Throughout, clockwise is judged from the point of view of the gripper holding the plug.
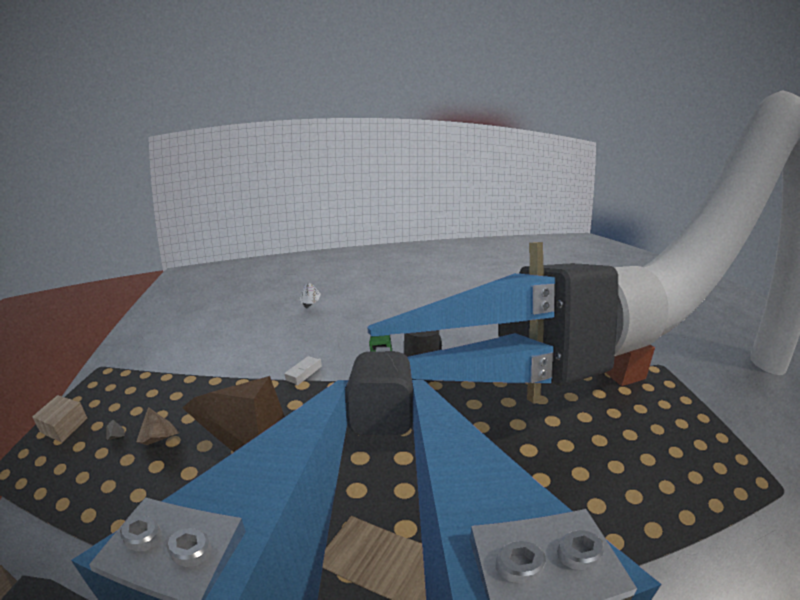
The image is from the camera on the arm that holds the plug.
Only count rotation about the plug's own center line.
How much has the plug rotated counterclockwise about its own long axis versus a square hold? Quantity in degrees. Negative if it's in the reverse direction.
0
